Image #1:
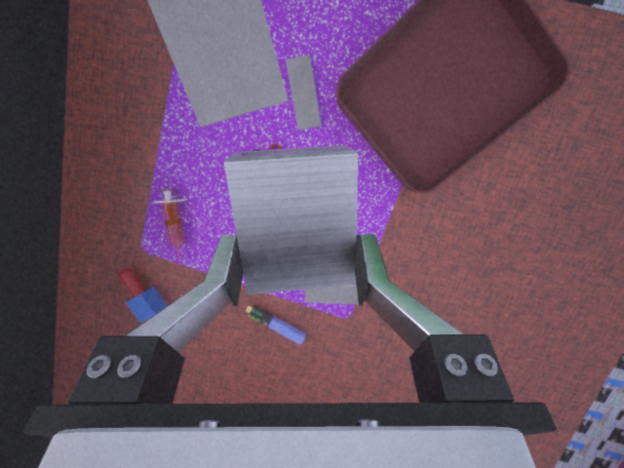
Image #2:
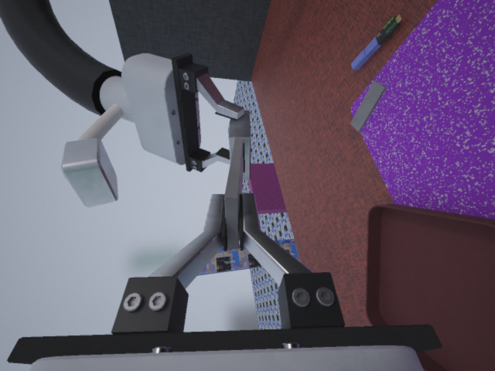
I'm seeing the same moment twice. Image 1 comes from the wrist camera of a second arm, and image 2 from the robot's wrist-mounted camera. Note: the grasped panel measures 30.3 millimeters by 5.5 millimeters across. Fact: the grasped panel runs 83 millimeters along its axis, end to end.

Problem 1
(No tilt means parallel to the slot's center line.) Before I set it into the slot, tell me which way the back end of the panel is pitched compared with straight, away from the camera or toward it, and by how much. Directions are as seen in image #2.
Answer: Toward the camera by 12°
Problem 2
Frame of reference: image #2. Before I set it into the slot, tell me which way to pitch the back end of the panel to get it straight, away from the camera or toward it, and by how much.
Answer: Away from the camera by 12°
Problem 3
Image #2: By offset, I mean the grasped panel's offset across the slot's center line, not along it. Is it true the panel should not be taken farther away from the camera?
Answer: No
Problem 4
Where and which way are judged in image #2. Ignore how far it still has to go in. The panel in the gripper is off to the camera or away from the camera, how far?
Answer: To the camera, 12.2 mm.
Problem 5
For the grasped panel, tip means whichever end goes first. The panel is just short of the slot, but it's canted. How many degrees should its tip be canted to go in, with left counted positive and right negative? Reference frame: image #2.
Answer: +2°
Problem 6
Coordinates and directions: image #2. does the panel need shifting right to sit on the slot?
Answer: yes
